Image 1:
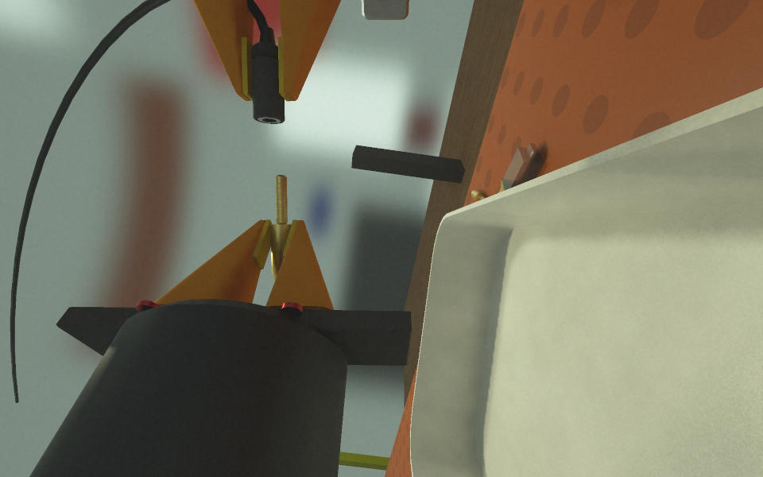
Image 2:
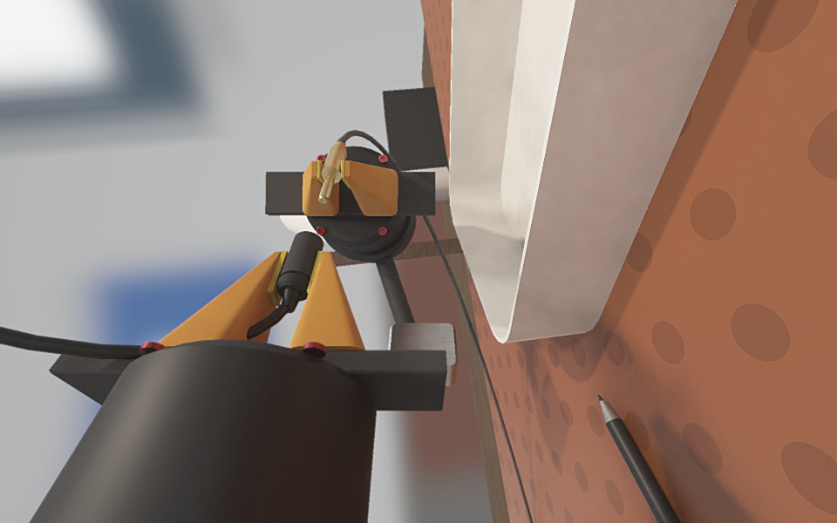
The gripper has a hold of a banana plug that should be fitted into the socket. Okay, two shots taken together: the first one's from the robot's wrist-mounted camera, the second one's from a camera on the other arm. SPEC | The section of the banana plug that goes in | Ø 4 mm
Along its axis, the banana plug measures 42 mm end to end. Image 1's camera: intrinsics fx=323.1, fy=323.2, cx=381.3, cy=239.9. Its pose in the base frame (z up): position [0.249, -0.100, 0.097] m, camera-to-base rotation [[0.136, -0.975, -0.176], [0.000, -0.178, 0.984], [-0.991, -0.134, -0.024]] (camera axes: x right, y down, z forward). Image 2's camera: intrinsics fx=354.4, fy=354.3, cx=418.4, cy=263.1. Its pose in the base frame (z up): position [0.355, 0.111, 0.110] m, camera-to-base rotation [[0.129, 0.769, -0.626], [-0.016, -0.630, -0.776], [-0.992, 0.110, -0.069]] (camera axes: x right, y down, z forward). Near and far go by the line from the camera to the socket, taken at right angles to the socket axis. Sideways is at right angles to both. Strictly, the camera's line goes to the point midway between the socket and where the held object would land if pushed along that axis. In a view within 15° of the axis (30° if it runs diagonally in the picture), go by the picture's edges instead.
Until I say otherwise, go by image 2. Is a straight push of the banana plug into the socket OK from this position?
Not yet. Shift the banana plug 5 mm to the far side. Then slide it straight in.
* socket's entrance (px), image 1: [269, 120]
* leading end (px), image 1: [281, 175]
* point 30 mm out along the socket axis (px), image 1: [271, 206]
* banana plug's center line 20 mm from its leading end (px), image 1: [282, 229]
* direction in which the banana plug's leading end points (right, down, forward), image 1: [0.01, -1.00, -0.09]
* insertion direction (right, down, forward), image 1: [0.01, -1.00, -0.09]
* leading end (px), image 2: [323, 200]
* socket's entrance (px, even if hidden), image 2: [309, 241]
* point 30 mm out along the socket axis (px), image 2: [324, 192]
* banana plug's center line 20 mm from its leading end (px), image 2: [332, 172]
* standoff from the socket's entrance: 18 mm
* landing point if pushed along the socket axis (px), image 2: [313, 232]
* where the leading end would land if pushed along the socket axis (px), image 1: [280, 123]
